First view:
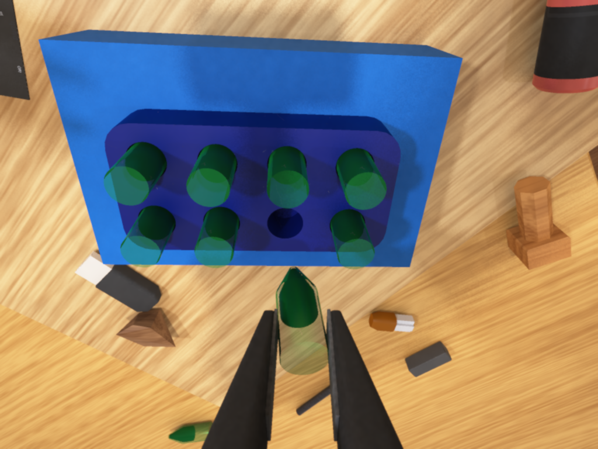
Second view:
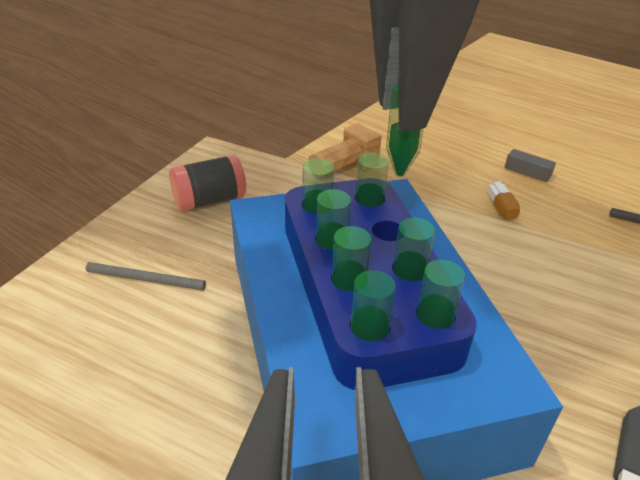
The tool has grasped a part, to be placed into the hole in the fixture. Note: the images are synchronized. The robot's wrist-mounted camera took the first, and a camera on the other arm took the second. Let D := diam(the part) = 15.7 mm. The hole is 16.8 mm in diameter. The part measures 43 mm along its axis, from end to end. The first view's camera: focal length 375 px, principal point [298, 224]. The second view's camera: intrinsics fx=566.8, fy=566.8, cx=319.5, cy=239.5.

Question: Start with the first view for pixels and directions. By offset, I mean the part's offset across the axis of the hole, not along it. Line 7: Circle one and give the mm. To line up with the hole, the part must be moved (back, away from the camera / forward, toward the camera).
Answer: Forward, toward the camera, 3.8 mm

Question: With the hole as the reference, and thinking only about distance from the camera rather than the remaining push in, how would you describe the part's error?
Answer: Further from the camera than the target

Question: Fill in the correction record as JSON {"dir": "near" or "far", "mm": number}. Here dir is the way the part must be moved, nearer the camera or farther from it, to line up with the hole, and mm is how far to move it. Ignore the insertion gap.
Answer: {"dir": "near", "mm": 3.8}

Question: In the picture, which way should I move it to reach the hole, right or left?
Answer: left

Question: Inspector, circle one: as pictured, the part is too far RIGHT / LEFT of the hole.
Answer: Right

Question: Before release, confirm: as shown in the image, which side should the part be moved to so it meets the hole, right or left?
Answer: Left

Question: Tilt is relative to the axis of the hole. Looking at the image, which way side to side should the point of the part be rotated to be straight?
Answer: Right
